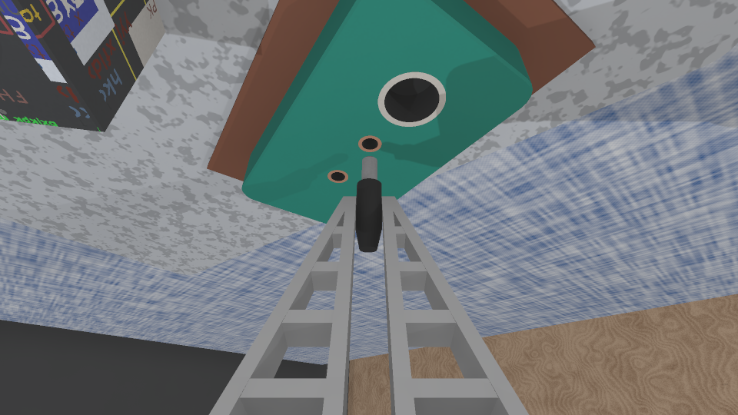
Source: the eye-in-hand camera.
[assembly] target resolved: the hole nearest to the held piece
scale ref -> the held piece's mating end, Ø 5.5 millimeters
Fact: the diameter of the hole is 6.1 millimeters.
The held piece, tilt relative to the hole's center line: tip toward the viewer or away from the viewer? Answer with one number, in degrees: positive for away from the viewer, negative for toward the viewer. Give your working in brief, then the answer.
If it were straight, the held piece would be seen about 49° from end-on
It's seen about 54° from end-on
Its back end leans 54 - 49 = 5° away from the viewer, so its tip points toward the viewer
=> -5
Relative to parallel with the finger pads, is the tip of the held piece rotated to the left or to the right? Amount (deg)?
Right, 1 degree
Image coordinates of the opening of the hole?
(369, 144)
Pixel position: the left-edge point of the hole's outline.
(361, 143)
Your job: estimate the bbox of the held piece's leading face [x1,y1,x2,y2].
[364, 155, 375, 162]
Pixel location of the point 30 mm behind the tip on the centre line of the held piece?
(368, 235)
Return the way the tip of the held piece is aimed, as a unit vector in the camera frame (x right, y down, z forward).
[0.02, -0.89, 0.46]
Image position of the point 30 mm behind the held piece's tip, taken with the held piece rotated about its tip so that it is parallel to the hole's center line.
(368, 231)
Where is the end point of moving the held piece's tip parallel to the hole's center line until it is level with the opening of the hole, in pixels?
(370, 144)
